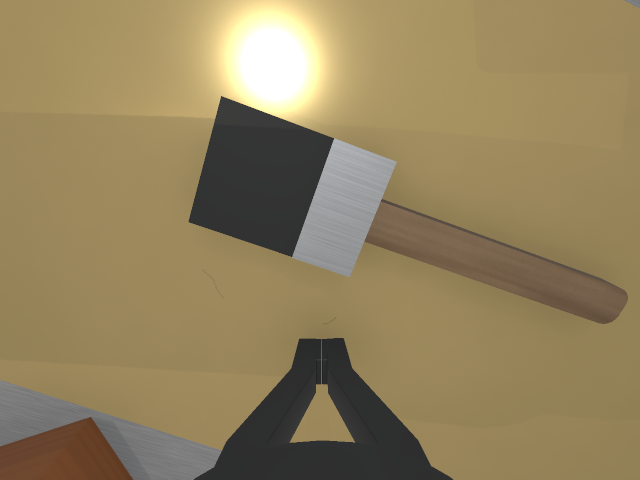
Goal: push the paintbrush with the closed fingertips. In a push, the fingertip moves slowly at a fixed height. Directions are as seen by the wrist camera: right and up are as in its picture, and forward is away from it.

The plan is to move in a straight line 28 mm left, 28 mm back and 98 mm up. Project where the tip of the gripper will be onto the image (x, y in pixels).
[252, 123]

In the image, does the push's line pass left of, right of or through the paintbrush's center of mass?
Left of it

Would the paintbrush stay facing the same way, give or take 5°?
No

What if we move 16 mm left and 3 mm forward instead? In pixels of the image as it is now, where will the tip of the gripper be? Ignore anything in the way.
[287, 348]

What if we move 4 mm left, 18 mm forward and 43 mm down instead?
[313, 421]
